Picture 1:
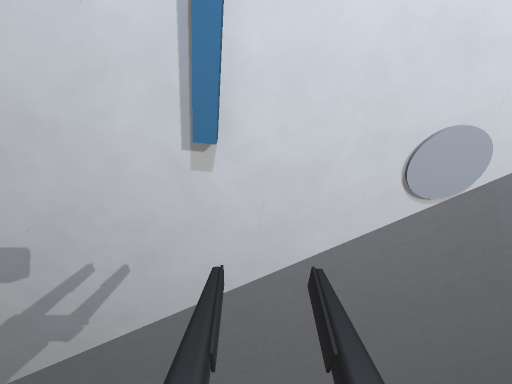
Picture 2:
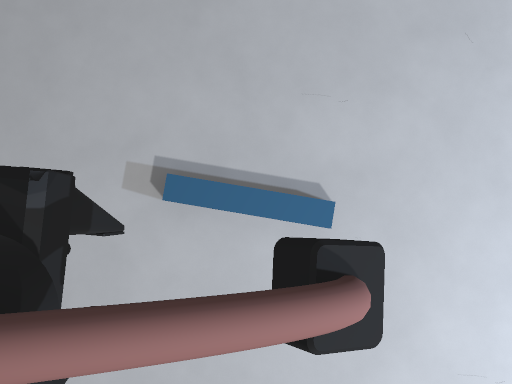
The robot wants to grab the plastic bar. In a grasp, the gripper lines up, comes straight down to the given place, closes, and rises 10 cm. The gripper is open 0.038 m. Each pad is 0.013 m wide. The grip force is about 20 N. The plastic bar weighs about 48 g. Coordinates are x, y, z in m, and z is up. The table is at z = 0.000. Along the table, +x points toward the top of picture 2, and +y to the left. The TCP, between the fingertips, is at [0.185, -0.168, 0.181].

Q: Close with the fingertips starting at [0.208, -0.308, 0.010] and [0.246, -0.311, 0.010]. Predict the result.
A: A finger hits the plastic bar on the way in.
